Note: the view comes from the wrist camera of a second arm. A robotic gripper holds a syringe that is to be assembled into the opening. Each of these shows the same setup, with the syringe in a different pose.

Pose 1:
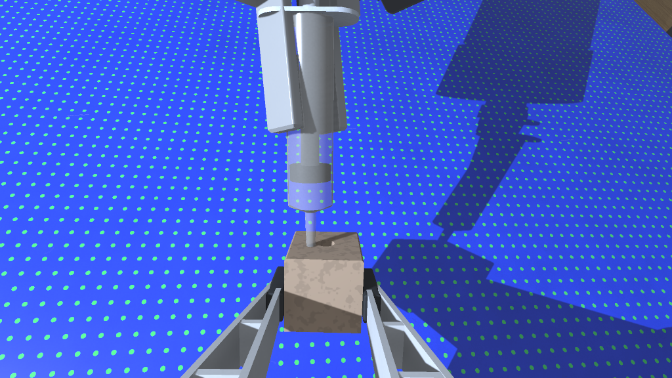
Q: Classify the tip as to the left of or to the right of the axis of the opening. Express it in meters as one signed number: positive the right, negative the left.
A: -0.006

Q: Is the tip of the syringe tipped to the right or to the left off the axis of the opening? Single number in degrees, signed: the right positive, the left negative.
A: 1.1

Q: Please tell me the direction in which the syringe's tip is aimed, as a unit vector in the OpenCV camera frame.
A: [-0.01, 0.98, 0.20]

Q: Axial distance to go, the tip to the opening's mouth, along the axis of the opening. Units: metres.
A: 0.000 m

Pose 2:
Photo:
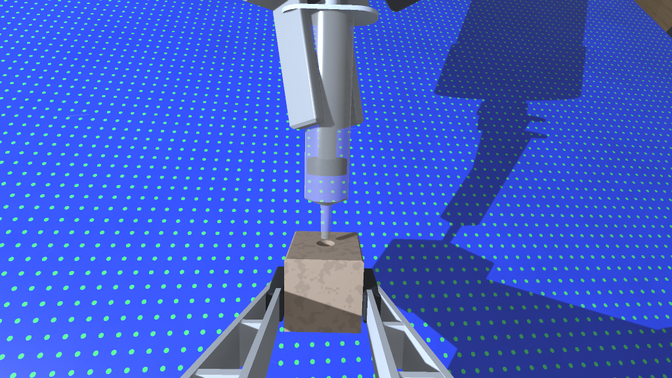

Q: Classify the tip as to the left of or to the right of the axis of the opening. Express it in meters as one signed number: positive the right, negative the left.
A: 0.000

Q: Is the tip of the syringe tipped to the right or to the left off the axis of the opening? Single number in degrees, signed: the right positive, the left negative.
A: 0.0

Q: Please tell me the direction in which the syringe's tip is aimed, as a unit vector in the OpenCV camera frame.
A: [-0.03, 0.98, 0.18]

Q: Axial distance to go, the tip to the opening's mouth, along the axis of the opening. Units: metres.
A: 0.002 m

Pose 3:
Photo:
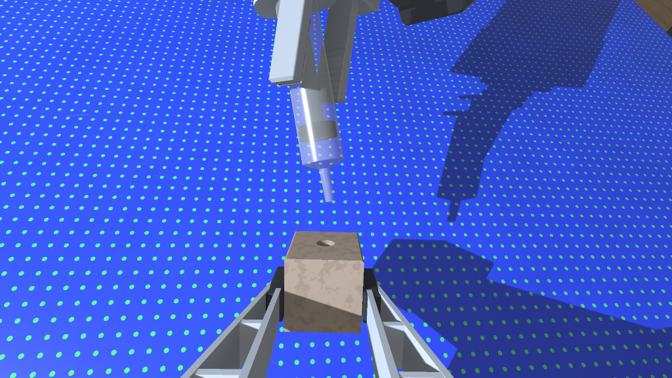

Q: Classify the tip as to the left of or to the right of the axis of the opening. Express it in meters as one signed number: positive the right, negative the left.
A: 0.001

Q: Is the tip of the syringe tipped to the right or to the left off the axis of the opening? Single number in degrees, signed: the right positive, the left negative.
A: 11.0

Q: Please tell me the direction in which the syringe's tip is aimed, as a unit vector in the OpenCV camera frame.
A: [0.17, 0.99, 0.01]

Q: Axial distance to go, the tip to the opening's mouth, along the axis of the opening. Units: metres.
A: 0.017 m

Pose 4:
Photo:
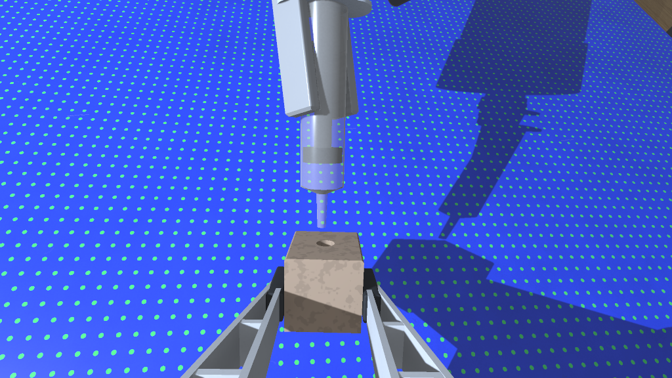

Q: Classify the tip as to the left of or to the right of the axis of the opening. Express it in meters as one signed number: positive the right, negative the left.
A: -0.002

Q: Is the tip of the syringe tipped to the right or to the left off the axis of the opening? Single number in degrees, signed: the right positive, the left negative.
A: 0.4

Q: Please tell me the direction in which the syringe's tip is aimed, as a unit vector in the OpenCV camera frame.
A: [-0.02, 0.99, 0.16]

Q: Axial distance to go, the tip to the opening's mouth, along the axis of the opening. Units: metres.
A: 0.007 m

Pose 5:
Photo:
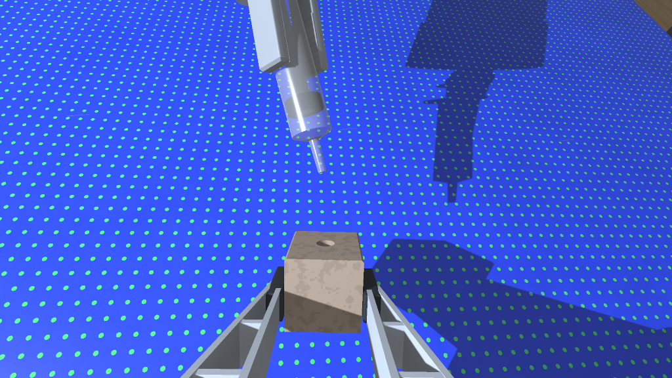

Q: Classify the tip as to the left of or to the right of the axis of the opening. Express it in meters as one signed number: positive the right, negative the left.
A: -0.002

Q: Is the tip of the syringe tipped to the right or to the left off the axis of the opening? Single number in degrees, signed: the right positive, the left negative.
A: 16.2

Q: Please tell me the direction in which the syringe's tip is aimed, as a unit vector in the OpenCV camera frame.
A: [0.26, 0.96, -0.05]

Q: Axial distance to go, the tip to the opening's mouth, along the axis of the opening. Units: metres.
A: 0.029 m

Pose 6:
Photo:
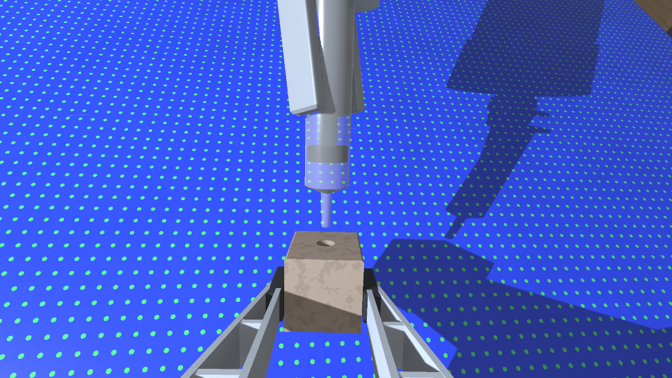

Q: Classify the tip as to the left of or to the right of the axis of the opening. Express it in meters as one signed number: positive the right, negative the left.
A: 0.000

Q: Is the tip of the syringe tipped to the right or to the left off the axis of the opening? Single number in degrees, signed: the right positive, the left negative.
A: 0.0

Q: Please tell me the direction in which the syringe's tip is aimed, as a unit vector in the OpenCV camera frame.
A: [-0.03, 0.98, 0.18]

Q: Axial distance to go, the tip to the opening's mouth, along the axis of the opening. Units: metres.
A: 0.008 m

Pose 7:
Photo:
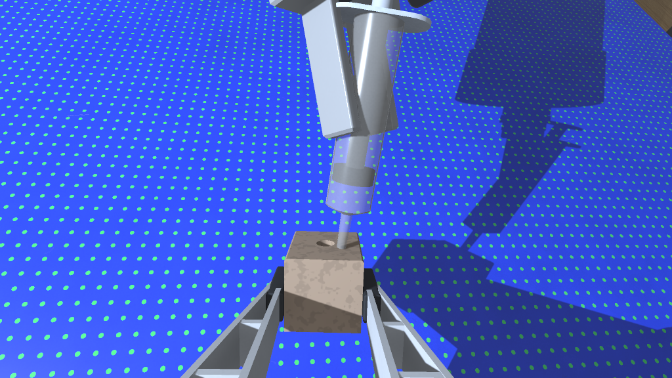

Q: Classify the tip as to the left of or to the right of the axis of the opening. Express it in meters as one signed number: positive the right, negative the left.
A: 0.007

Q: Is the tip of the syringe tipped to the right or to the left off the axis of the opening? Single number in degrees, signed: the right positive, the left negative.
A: -7.3

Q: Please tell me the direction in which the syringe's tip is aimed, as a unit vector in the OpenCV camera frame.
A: [-0.15, 0.97, 0.21]

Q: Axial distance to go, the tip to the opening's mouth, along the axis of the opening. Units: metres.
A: 0.000 m

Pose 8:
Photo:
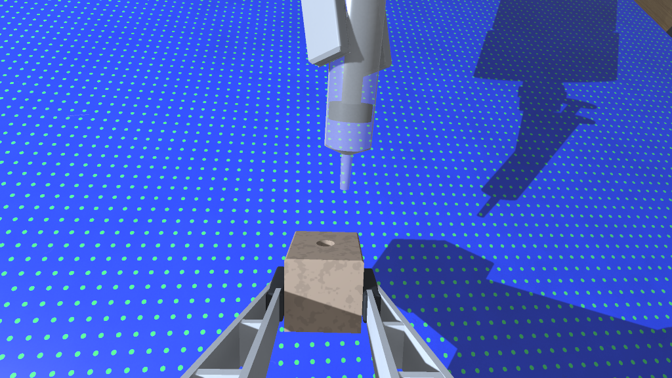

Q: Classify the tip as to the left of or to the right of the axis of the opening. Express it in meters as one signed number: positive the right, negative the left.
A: 0.007

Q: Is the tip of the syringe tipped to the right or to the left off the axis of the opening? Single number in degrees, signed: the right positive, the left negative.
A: -2.3

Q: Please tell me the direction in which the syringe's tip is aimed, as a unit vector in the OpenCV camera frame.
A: [-0.07, 0.94, 0.32]

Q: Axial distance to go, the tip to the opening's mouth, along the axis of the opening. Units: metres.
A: 0.025 m
